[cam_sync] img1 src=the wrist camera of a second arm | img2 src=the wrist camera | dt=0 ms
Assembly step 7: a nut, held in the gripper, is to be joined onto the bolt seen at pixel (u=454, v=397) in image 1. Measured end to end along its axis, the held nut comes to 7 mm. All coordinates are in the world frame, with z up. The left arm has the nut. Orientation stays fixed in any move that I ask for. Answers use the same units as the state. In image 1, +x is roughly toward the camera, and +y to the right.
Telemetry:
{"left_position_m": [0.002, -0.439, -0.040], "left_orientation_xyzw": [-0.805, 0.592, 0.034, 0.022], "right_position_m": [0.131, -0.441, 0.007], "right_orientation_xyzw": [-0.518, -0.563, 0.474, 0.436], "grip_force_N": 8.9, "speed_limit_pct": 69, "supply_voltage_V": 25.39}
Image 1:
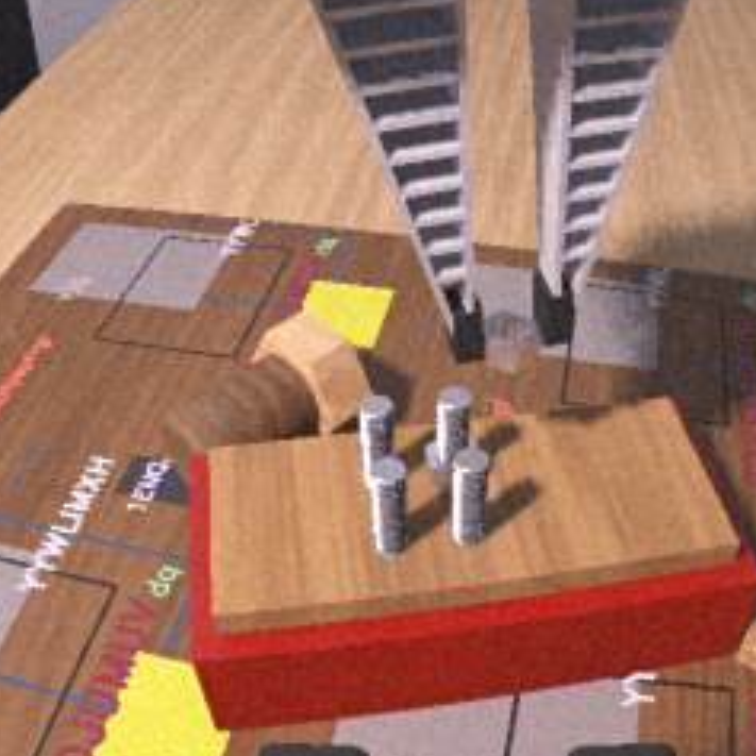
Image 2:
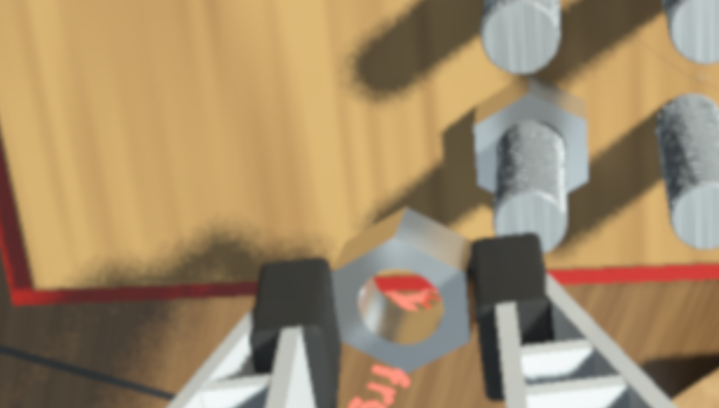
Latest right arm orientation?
[-0.518, -0.563, 0.474, 0.436]
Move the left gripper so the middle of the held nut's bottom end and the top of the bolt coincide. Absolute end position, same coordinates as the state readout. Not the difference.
[0.004, -0.450, -0.053]
